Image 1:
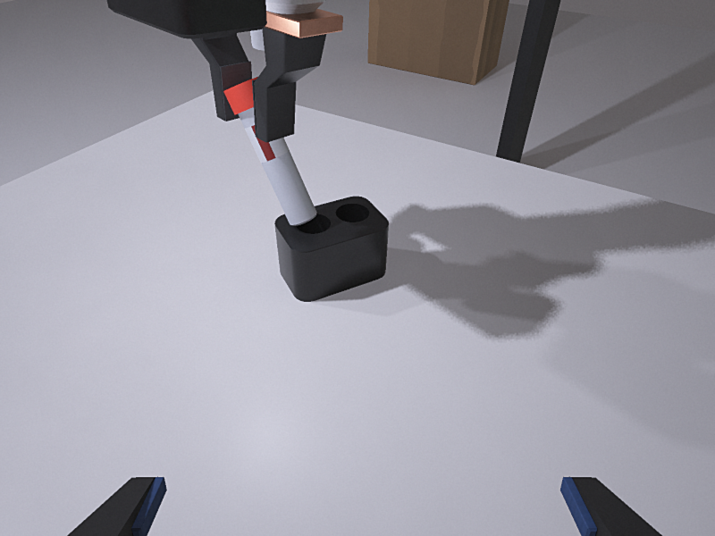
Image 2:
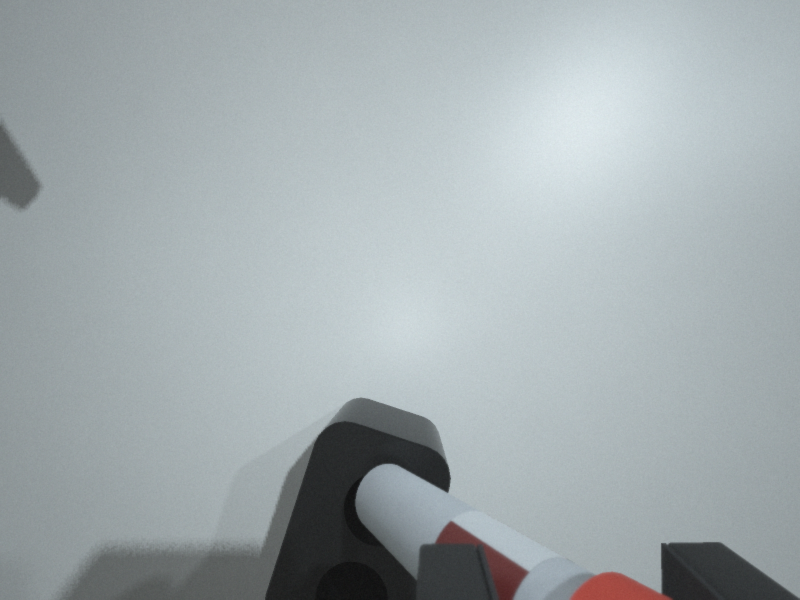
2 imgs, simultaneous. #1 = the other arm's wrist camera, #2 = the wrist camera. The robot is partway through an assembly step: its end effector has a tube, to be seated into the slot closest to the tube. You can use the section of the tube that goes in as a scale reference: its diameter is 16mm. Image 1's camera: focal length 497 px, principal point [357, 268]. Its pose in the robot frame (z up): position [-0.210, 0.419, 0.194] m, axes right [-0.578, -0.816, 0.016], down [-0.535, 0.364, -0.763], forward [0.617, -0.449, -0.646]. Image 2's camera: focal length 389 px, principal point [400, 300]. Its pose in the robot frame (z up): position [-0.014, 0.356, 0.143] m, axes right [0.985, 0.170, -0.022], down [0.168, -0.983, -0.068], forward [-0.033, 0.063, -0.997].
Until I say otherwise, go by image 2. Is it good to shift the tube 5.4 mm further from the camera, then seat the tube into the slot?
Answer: Not yet. Swing the tube's back end 26.1 degrees to the left and 9.4 degrees further from the camera, pivoting on its tip. Then make that move, and push it straight in.
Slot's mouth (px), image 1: [313, 223]
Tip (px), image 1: [303, 219]
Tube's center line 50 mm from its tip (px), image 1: [263, 131]
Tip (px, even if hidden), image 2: [383, 495]
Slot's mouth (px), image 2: [379, 509]
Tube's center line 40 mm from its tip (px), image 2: [481, 571]
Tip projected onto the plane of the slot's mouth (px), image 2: [384, 488]
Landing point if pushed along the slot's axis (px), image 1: [304, 226]

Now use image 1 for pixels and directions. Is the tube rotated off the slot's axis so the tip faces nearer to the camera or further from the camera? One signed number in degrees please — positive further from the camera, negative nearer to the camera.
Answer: -19.1

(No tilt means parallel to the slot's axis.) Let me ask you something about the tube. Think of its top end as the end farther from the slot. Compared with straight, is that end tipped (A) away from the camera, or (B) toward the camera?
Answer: A
